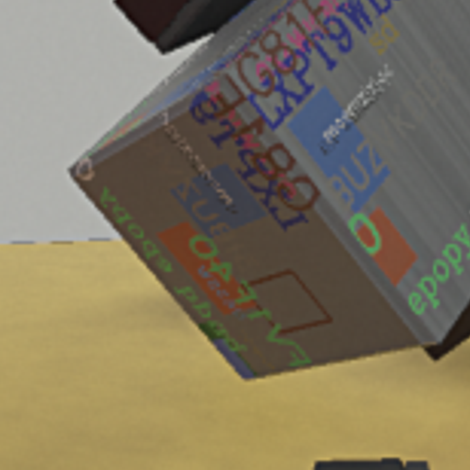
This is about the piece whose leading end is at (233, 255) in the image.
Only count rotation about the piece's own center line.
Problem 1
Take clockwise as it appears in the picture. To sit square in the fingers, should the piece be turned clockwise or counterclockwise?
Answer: counterclockwise
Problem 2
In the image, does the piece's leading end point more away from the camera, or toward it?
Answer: toward
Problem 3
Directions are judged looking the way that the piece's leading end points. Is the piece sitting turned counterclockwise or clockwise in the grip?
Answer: counterclockwise
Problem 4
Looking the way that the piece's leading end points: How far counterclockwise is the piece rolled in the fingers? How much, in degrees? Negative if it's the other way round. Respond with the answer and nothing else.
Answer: 14.5
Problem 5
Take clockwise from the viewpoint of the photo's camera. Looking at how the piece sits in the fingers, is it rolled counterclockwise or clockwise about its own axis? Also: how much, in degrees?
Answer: 14.5 deg clockwise
